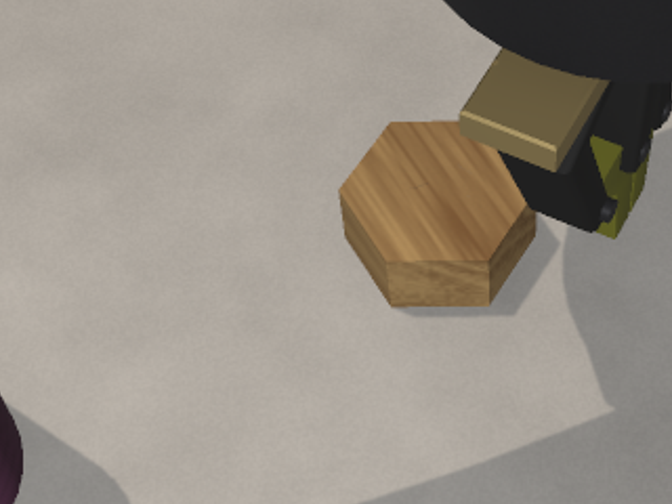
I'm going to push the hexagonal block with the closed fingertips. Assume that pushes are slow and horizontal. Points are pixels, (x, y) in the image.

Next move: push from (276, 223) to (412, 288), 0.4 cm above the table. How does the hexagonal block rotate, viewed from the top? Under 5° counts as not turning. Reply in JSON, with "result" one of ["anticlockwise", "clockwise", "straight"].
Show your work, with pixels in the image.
In the image, it goes mostly right.
The center of mass is at (439, 213). Projected to the push's height, it's at (440, 224).
The push's line passes below the center of mass.
Pushing right, below the center of mass, turns it counterclockwise.
Answer: {"result": "anticlockwise"}
